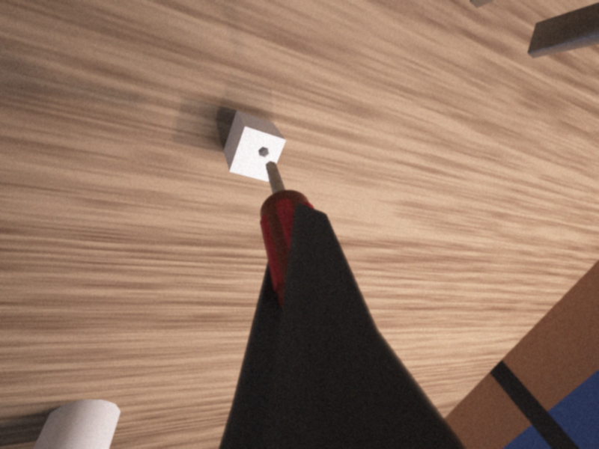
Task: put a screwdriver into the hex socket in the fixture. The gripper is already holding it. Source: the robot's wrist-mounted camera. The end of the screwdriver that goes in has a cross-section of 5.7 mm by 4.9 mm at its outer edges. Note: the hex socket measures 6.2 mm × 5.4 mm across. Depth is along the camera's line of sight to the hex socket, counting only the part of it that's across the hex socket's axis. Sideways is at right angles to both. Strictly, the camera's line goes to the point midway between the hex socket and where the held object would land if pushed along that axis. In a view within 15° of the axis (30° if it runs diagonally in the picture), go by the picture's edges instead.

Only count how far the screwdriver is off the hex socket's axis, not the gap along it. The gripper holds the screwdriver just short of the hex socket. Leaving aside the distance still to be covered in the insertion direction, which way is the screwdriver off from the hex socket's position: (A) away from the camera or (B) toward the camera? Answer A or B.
B
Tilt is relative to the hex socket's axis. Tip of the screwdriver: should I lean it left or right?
Left.
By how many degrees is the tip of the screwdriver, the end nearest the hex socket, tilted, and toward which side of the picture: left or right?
5.2° to the right
